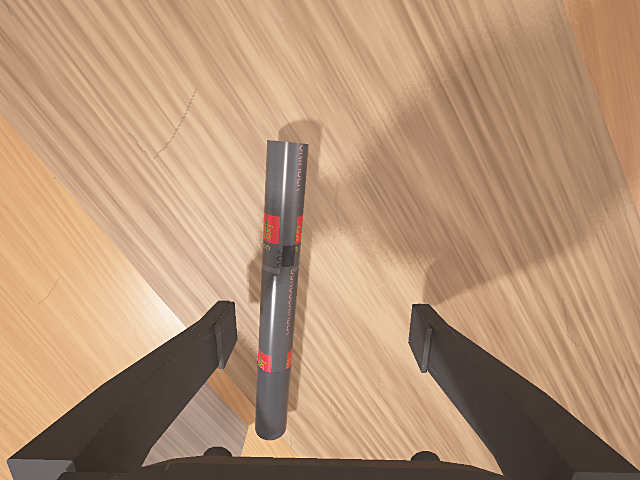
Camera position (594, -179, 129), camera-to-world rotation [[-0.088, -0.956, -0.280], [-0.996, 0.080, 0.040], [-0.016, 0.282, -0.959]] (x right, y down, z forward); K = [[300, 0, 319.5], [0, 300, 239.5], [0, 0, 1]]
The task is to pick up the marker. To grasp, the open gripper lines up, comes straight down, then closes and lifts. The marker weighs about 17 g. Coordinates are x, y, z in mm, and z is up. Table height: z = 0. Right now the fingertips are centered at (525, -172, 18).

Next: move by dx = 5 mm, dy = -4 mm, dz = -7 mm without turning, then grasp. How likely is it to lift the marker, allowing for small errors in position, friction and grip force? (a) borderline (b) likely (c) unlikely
a

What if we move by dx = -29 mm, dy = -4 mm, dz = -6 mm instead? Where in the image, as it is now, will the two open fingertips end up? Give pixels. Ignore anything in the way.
(258, 367) and (414, 370)

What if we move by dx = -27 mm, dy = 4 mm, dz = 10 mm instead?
(230, 391) and (405, 394)

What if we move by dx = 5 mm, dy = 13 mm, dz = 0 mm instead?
(205, 312) and (379, 315)

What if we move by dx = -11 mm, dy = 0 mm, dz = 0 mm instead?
(240, 342) and (409, 345)

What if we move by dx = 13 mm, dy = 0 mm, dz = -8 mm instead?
(236, 283) and (404, 286)

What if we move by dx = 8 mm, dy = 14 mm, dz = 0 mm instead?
(200, 306) and (375, 309)
